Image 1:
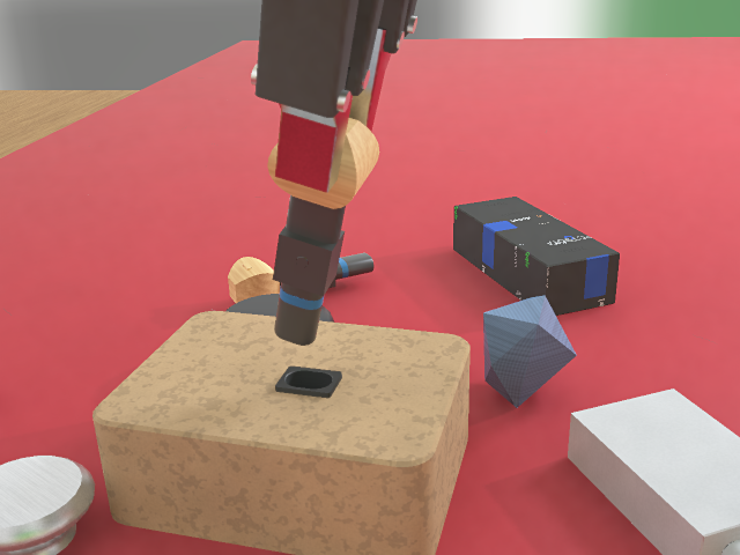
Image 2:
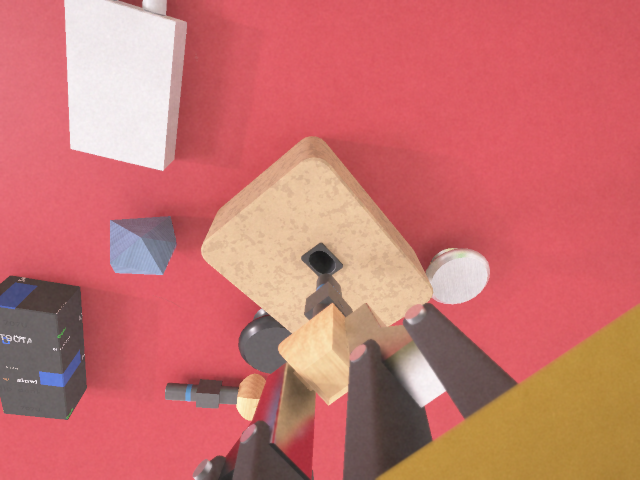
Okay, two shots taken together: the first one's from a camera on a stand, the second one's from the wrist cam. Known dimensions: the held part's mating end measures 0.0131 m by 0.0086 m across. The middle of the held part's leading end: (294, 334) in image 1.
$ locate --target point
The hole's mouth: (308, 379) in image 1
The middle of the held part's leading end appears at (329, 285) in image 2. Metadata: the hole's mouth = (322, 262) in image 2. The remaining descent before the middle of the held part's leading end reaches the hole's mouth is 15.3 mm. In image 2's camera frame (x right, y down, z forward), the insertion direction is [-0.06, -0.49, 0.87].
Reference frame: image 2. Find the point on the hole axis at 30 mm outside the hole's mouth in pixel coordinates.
(325, 301)
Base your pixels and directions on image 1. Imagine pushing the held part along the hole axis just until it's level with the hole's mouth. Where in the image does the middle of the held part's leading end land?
(298, 378)
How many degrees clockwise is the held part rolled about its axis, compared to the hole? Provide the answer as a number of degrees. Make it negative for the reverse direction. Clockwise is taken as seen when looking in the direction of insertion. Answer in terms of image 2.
0.0
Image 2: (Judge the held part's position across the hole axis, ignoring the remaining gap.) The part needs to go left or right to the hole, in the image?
Left
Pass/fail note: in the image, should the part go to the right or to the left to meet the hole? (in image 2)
To the left
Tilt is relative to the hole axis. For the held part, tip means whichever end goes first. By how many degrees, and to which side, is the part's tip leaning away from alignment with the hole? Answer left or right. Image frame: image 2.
1.8 degrees, right
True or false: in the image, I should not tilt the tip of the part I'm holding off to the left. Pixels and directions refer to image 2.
False
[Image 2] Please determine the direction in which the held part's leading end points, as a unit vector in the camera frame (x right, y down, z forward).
[0.00, -0.22, 0.97]
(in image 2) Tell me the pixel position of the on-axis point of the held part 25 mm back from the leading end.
(329, 307)
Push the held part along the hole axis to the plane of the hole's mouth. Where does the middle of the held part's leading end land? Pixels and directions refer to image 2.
(327, 267)
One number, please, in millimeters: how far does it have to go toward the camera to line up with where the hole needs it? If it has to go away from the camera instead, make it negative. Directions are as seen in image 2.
+3 mm
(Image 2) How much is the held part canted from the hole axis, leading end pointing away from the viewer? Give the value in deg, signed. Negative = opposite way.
+16.8
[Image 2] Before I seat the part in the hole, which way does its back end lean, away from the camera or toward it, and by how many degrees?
Toward the camera, by 16.8 degrees.
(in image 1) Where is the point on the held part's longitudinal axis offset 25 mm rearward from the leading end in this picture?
(306, 268)
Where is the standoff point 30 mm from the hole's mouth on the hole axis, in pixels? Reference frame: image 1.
(303, 291)
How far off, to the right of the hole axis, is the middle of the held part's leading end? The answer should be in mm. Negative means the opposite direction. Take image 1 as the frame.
-3
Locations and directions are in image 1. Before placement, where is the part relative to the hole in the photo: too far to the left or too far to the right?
It's too far to the left.
